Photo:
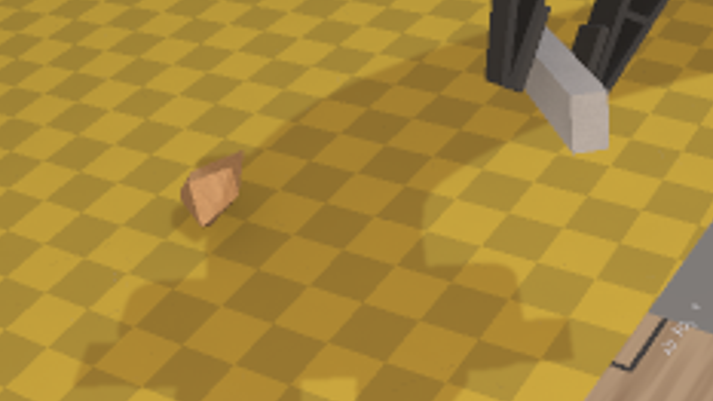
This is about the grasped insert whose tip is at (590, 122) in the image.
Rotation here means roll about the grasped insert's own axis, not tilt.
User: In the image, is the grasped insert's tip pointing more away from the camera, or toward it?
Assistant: toward

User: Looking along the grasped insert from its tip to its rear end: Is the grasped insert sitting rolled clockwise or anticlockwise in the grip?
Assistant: anticlockwise

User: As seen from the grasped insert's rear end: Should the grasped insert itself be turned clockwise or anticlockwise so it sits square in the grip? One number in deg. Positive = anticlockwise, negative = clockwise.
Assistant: 26

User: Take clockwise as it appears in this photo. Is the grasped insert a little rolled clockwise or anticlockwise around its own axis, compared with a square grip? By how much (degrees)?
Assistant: anticlockwise, 26°

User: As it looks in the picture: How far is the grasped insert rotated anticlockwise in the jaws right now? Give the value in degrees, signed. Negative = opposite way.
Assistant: 26
